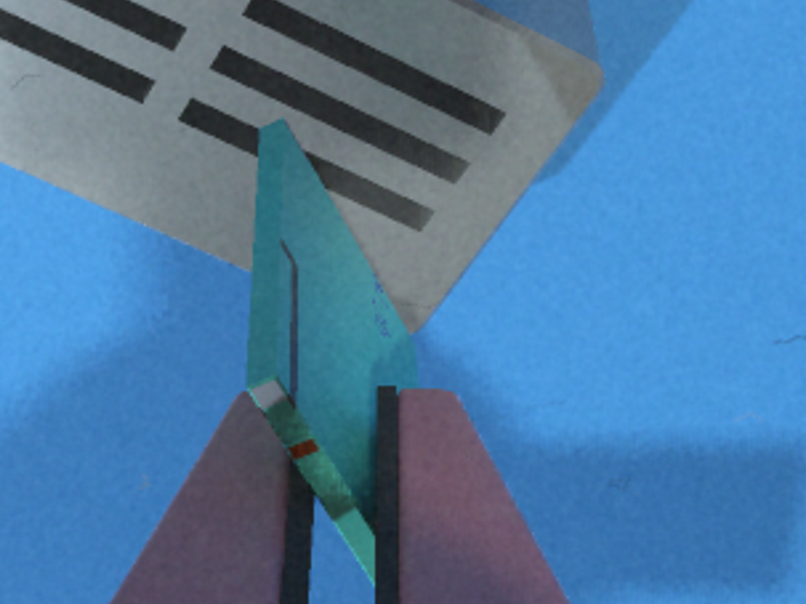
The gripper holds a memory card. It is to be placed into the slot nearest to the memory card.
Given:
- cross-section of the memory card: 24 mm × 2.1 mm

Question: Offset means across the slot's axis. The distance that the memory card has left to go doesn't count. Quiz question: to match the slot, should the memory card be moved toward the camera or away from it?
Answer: Toward it
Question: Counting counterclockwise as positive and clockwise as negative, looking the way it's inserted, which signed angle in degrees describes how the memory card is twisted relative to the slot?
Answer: -35°
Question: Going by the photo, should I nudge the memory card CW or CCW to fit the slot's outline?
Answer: Nudge it 35° CCW.
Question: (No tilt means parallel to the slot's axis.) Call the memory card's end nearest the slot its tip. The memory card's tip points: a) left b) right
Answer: a
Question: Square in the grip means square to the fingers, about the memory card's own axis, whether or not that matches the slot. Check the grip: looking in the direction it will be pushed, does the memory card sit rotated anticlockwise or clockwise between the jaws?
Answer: It sits rotated anticlockwise between the jaws.
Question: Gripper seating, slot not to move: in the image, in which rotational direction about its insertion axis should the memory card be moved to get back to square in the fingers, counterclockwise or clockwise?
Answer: Clockwise
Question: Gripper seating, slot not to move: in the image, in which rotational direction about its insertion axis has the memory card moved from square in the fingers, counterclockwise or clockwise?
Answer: Counterclockwise
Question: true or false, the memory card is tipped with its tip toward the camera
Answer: false
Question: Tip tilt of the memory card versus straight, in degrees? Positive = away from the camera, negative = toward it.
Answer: +4°
